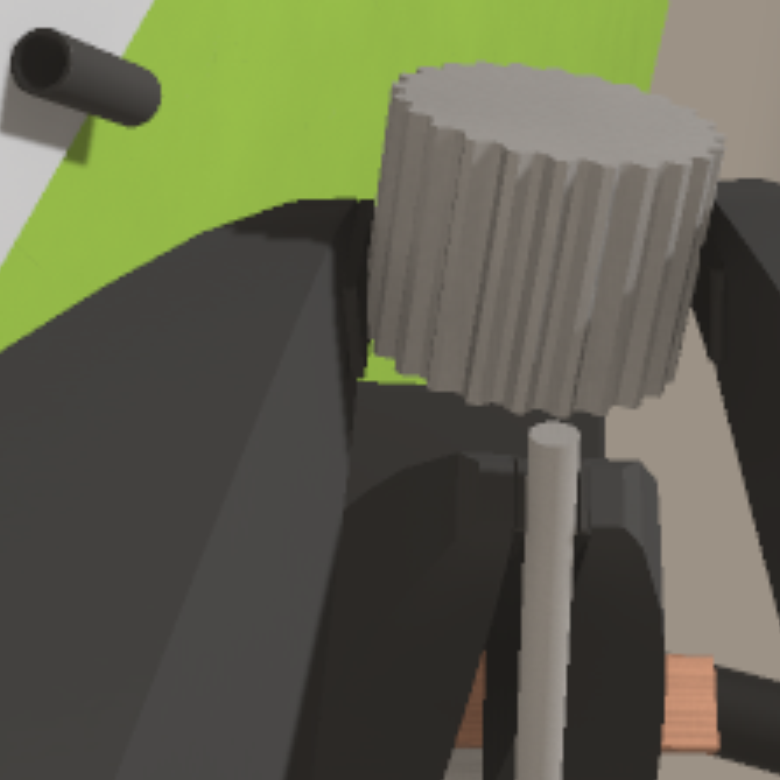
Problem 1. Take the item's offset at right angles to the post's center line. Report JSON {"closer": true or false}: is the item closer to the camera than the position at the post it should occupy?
{"closer": true}
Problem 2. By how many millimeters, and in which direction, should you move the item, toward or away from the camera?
18 mm away from the camera
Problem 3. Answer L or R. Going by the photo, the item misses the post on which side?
L
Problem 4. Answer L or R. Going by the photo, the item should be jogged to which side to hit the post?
R
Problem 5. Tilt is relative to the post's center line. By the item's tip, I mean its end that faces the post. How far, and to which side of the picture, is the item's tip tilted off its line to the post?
7° to the left
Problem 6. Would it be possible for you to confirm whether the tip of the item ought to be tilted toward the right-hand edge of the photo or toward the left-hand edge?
It ought to be tilted toward the right-hand edge.
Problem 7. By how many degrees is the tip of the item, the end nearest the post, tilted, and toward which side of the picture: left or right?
7° to the left
